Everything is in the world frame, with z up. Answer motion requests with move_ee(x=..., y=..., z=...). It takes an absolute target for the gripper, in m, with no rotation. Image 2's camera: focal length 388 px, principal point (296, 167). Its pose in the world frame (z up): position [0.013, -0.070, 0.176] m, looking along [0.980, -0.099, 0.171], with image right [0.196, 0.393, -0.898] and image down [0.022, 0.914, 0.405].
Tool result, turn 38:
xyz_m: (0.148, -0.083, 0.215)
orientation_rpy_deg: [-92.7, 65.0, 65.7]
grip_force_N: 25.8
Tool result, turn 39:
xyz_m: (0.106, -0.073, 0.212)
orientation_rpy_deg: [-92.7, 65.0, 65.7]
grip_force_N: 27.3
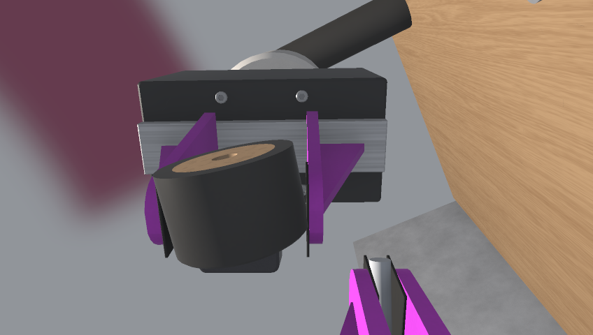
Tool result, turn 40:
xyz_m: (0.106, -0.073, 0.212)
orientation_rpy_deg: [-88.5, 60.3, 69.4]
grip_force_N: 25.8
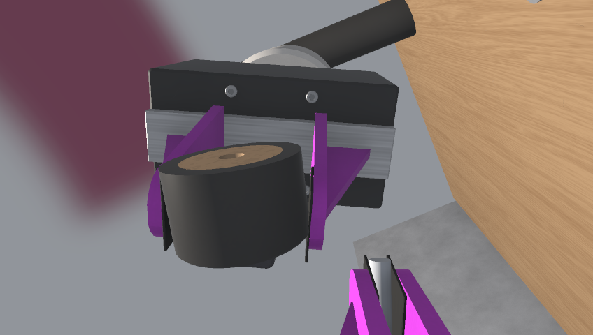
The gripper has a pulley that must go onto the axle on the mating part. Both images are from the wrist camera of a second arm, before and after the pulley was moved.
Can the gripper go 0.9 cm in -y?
move_ee(x=0.106, y=-0.082, z=0.212)
